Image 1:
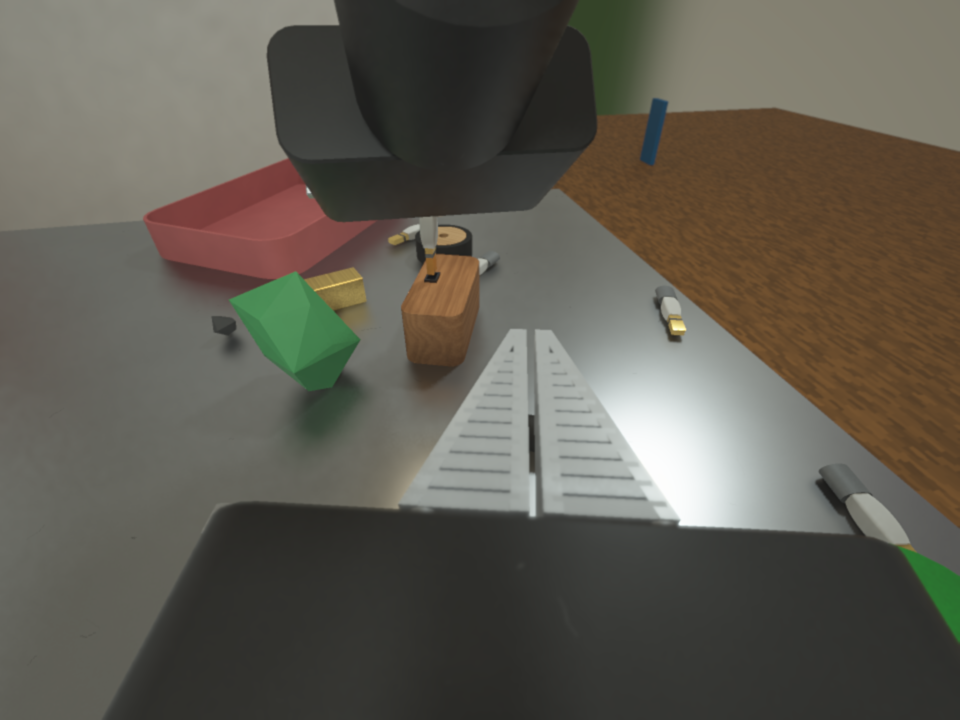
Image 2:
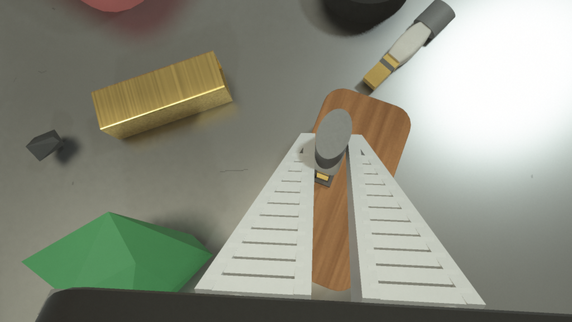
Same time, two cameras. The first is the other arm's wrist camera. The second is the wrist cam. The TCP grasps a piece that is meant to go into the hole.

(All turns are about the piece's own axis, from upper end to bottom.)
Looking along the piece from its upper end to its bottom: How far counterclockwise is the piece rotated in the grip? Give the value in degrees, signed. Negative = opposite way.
-19

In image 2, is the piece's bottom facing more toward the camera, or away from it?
away

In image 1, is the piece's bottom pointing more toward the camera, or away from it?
away

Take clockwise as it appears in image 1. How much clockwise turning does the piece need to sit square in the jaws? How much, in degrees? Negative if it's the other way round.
-19
